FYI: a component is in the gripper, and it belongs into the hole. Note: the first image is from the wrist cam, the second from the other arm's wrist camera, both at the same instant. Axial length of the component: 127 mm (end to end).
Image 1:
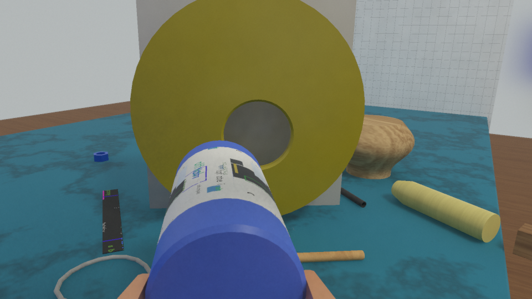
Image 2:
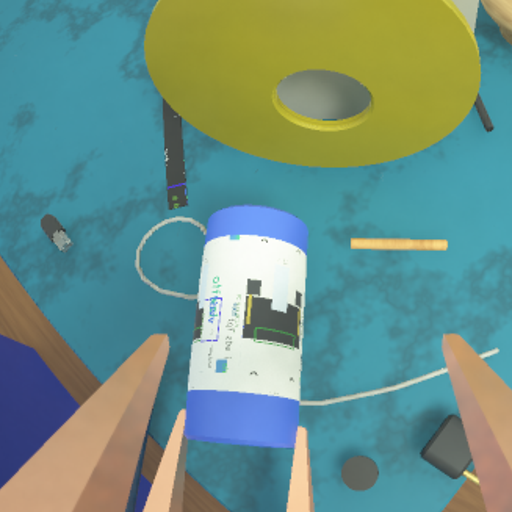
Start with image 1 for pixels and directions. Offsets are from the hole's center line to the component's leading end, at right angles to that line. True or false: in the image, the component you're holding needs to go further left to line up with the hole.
False
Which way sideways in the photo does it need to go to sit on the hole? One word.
right
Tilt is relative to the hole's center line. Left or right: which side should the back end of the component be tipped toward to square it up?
Left
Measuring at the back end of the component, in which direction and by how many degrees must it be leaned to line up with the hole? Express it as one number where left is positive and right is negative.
+3°
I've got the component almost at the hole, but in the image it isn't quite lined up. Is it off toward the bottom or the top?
bottom
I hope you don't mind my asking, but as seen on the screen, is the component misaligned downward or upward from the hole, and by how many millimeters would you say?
Downward, 12.1 mm
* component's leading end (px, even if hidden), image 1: (219, 181)
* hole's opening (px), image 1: (257, 135)
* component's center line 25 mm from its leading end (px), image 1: (220, 195)
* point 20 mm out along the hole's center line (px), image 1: (259, 141)
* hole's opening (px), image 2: (322, 102)
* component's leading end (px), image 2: (258, 225)
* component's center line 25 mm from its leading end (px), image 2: (254, 265)
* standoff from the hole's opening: 80.5 mm
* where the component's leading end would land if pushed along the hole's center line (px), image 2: (276, 113)
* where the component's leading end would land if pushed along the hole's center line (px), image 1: (221, 149)
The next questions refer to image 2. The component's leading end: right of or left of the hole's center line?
left
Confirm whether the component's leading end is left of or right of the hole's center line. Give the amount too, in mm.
28.5 mm left
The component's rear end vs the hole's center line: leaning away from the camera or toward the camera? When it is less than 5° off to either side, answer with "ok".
ok
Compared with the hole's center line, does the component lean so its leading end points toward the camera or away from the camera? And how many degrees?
1° away
